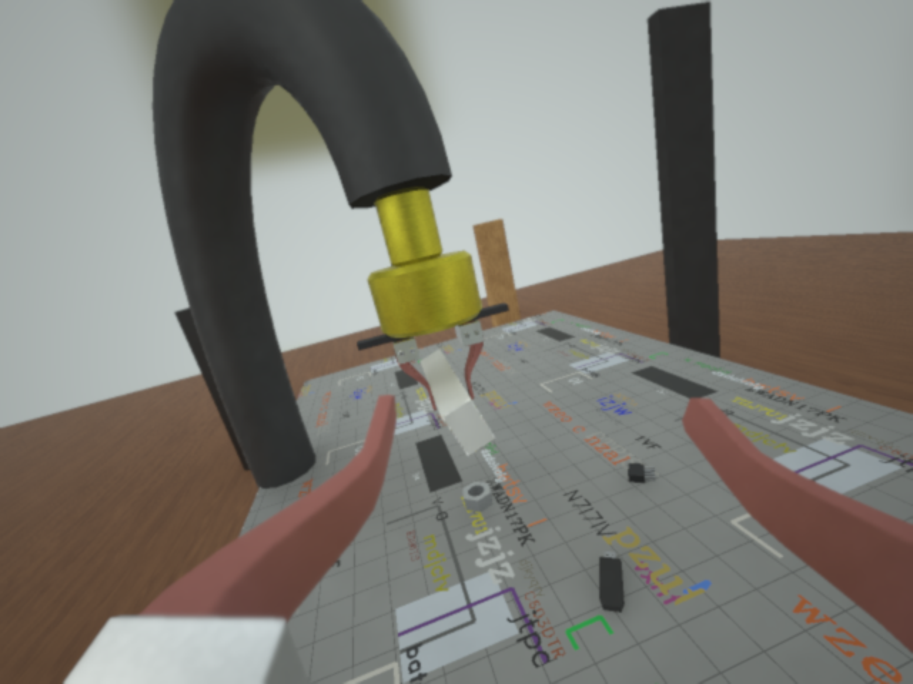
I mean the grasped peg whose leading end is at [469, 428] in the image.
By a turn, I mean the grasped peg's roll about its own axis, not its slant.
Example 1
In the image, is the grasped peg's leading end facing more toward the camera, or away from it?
toward
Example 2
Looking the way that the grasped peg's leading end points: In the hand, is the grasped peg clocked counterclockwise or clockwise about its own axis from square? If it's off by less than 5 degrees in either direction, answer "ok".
clockwise
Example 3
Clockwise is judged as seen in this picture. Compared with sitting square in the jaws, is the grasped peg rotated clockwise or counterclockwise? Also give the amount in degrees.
counterclockwise, 18 degrees
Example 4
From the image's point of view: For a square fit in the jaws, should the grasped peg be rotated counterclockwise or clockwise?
clockwise
